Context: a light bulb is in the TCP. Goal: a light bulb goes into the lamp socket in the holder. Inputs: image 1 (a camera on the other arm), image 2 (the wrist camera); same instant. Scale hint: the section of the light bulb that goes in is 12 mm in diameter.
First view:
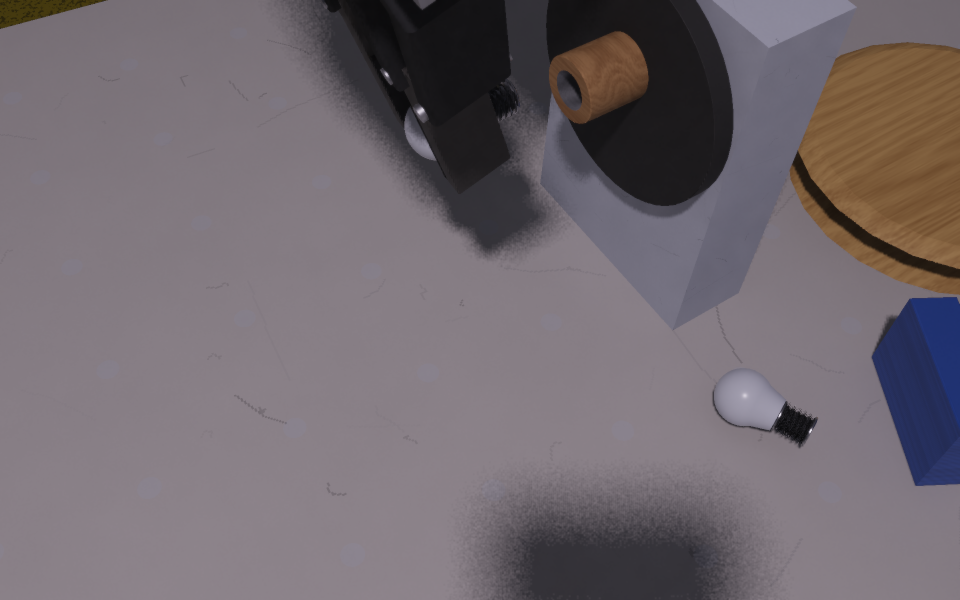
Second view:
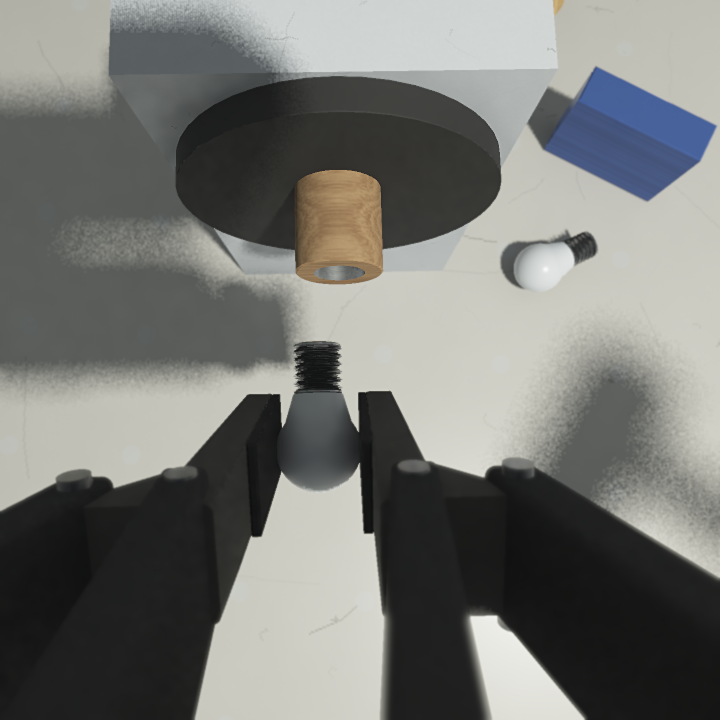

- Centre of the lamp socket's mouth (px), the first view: (569, 90)
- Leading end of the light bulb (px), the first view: (509, 95)
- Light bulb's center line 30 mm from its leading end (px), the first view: (424, 132)
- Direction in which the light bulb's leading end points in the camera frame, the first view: [0.84, -0.43, 0.34]
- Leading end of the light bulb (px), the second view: (317, 344)
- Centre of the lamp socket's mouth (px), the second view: (339, 273)
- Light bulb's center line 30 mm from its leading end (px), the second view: (319, 470)
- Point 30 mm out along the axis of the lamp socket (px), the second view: (342, 392)
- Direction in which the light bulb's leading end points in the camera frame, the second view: [-0.03, -0.99, 0.13]
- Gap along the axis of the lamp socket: 18.3 mm
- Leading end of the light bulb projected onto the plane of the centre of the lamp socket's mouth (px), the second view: (316, 271)
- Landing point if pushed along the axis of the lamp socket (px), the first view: (559, 73)

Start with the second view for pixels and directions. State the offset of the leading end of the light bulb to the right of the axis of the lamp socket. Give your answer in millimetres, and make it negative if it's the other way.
-5.8

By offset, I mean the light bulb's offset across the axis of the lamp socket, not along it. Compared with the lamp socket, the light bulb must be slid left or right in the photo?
Right

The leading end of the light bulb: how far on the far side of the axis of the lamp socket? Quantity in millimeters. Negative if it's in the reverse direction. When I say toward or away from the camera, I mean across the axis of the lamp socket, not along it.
-2.0

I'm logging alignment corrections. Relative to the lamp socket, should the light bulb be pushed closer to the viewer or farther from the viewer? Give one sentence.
It should be pushed farther from the viewer.

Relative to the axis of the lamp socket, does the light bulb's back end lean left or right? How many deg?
0 degrees

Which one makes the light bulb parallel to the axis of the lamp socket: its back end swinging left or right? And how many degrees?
0 degrees
